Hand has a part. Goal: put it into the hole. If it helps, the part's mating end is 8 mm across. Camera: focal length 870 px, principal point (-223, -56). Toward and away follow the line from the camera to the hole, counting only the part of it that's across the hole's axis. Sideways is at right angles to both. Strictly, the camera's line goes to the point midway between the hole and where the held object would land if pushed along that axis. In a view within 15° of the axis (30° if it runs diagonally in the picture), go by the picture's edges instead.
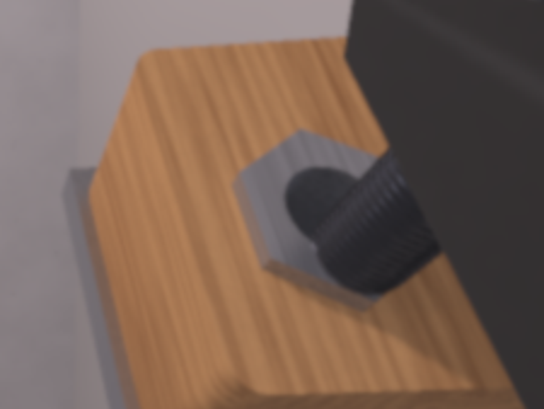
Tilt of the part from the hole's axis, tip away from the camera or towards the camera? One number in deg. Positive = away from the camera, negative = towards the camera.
0.0
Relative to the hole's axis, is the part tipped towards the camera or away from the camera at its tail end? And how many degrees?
0.0°
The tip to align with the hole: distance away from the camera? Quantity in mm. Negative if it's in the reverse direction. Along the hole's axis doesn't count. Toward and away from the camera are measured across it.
2.7
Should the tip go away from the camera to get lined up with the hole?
Yes
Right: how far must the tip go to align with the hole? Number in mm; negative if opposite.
-3.8
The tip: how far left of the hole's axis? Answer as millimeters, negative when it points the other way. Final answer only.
-3.8
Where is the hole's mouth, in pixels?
(335, 209)
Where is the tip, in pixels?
(356, 255)
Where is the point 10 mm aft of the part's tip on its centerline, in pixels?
(401, 213)
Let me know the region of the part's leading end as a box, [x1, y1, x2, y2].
[311, 216, 402, 296]
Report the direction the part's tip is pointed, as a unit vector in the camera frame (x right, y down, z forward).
[0.12, 0.63, 0.76]
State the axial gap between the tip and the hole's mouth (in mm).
0.2 mm
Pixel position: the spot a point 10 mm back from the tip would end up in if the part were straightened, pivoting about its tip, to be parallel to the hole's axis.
(401, 213)
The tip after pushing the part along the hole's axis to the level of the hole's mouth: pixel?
(355, 255)
